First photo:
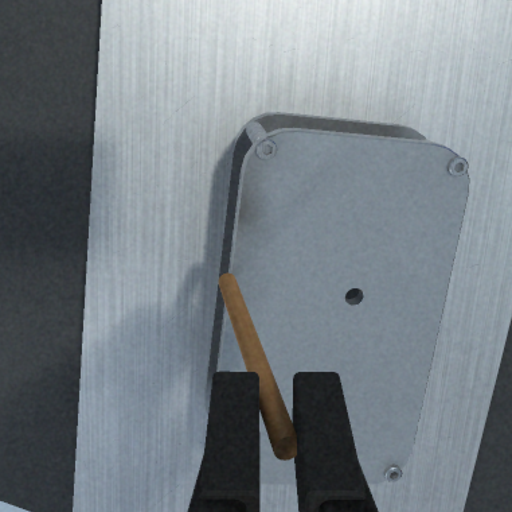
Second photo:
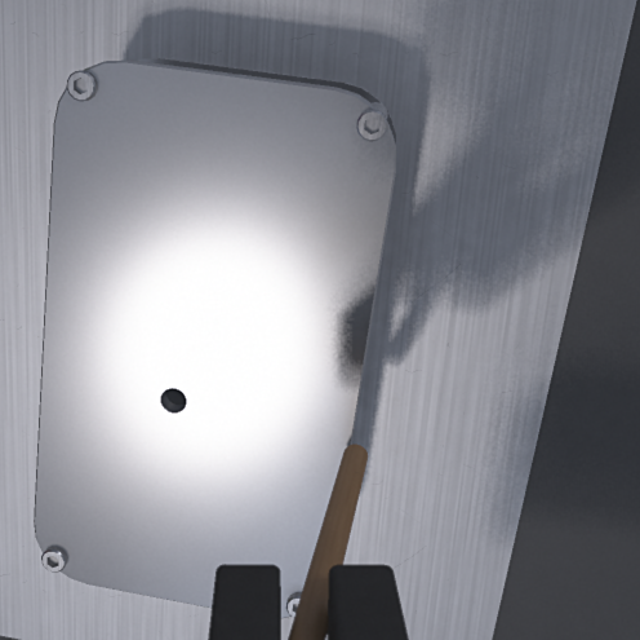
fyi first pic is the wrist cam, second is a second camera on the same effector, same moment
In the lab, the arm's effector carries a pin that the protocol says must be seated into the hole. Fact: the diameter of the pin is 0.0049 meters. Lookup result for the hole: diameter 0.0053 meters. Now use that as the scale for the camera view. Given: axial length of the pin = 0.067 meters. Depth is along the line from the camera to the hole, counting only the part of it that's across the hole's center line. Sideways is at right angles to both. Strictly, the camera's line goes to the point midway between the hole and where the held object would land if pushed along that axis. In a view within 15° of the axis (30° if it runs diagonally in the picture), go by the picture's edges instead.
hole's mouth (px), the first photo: (354, 297)
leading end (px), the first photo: (227, 281)
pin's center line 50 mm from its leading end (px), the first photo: (266, 391)
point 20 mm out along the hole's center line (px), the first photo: (376, 332)
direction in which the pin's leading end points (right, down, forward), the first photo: [-0.20, -0.28, 0.94]
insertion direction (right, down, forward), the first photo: [-0.13, -0.27, 0.95]
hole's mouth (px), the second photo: (173, 400)
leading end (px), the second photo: (355, 455)
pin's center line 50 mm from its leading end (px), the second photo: (315, 605)
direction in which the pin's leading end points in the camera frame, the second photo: [0.20, -0.25, 0.95]
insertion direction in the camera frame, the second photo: [0.13, -0.27, 0.95]
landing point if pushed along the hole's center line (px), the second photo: (356, 449)
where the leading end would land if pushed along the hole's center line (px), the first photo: (226, 277)
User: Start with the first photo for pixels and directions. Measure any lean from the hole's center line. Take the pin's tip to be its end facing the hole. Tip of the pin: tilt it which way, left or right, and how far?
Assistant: 3° to the right
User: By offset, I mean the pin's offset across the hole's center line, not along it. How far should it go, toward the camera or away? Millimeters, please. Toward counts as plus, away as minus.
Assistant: -21.6 mm
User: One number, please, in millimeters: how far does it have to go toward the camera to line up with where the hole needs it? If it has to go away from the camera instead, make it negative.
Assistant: -21.6 mm
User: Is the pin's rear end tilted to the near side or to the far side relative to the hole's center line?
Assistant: far side
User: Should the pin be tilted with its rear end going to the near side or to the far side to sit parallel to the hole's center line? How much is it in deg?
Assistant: near side, 2 deg
